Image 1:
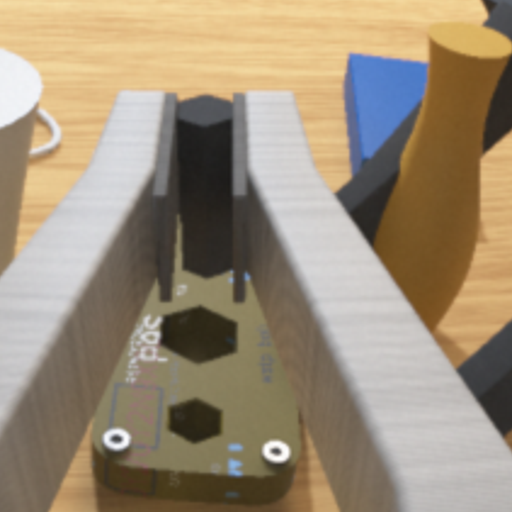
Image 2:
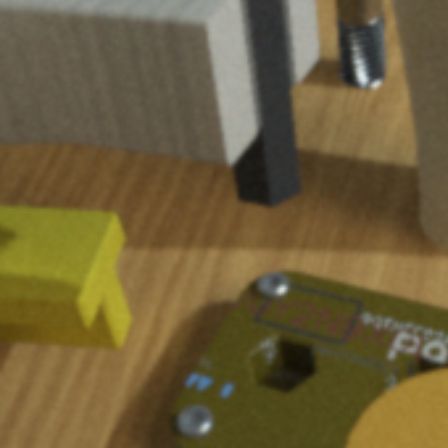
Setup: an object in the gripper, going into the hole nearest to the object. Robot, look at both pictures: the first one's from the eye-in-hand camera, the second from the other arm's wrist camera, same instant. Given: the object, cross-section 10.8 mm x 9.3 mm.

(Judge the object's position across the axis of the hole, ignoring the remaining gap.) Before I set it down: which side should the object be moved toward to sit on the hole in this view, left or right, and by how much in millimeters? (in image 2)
Left, 2.3 millimeters

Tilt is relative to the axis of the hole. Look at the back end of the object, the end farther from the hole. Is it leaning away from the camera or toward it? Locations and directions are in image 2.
Away

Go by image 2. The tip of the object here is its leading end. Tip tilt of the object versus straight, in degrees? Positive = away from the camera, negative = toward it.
-6°
